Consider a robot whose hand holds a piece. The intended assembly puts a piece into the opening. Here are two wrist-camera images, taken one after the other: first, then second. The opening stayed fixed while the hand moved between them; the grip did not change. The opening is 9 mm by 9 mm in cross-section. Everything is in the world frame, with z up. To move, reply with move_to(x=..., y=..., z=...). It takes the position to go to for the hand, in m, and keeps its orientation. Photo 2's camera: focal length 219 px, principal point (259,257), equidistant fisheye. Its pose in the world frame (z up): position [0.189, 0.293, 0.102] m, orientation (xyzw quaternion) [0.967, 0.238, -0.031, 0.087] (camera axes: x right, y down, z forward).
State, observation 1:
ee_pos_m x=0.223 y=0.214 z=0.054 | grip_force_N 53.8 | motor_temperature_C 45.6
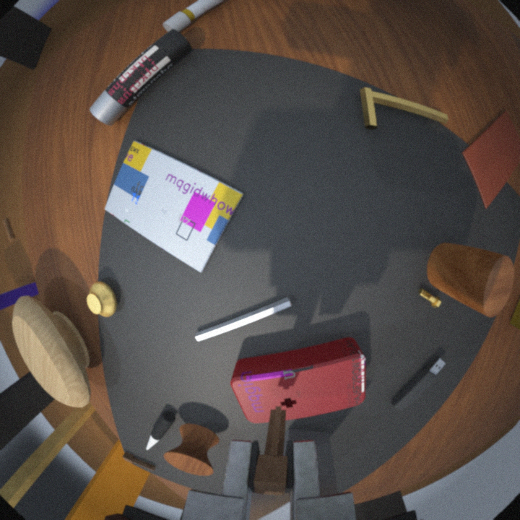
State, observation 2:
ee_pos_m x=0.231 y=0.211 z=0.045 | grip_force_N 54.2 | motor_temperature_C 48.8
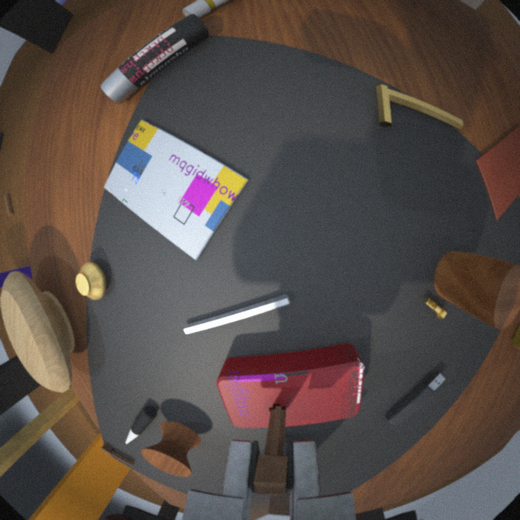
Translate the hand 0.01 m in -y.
move_to(x=0.231, y=0.201, z=0.045)
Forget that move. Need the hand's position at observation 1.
x=0.223 y=0.214 z=0.054
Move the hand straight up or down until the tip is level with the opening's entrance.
move_to(x=0.231, y=0.211, z=0.043)
